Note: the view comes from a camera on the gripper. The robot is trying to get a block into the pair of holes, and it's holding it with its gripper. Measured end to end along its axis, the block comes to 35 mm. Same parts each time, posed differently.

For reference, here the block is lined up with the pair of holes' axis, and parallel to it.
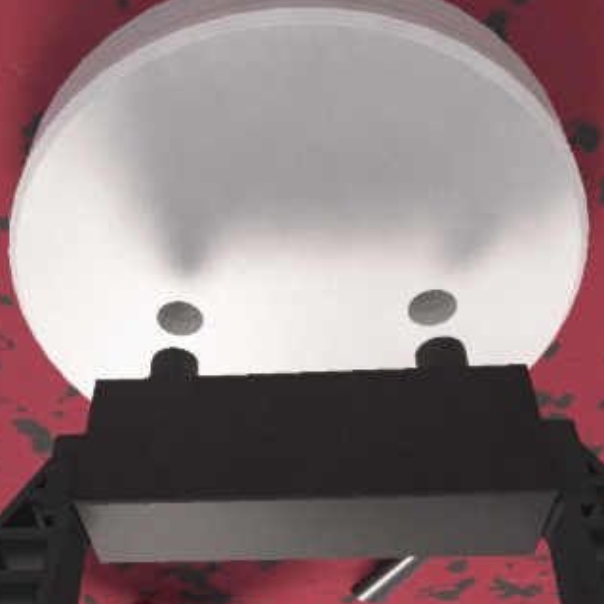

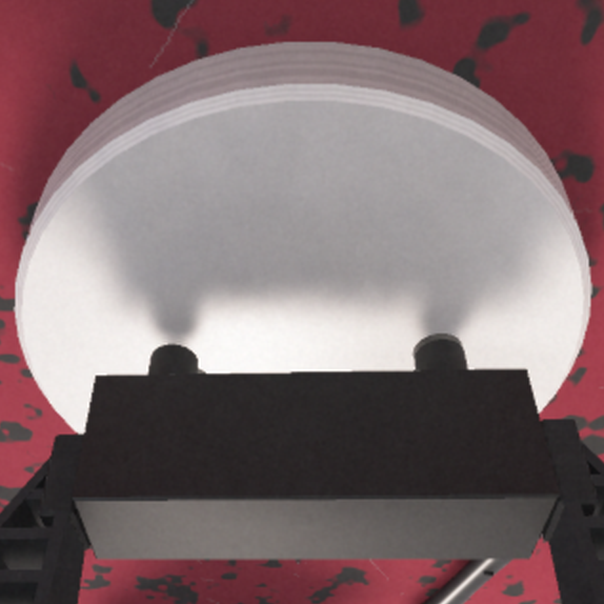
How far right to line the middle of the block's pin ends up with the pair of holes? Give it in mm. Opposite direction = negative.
0.7
